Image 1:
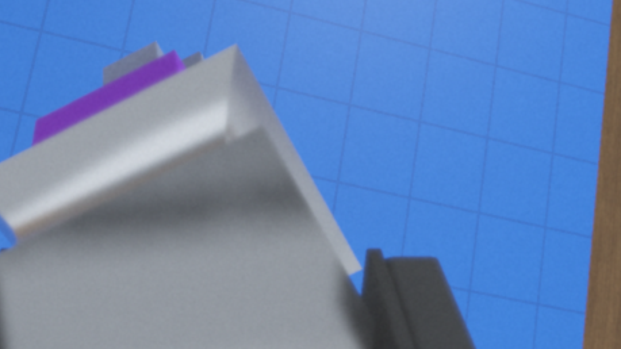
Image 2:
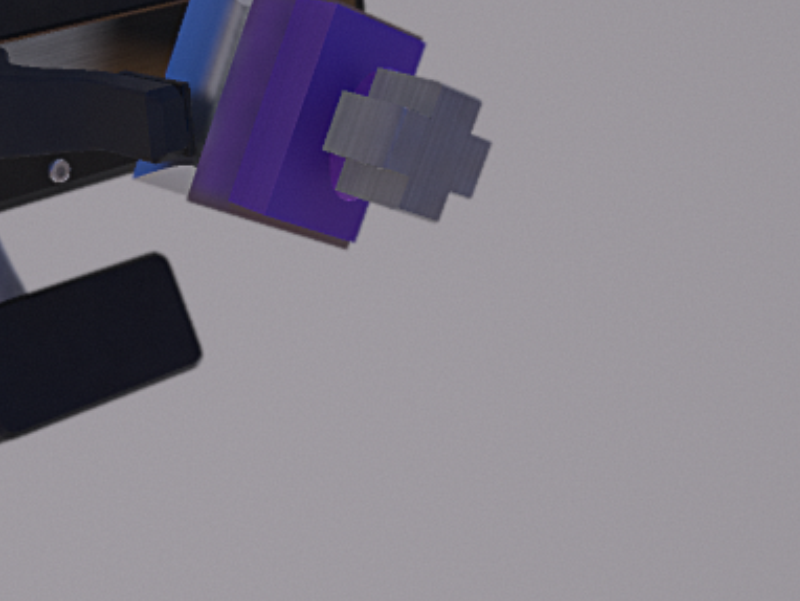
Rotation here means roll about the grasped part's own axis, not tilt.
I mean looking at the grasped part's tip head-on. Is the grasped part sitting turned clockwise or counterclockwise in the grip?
clockwise
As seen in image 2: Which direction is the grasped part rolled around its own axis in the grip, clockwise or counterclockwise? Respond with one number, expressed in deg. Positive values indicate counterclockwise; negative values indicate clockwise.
-28
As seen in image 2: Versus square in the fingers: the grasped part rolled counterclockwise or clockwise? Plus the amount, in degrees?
clockwise, 28°
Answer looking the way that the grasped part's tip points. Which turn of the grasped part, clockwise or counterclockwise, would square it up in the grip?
clockwise
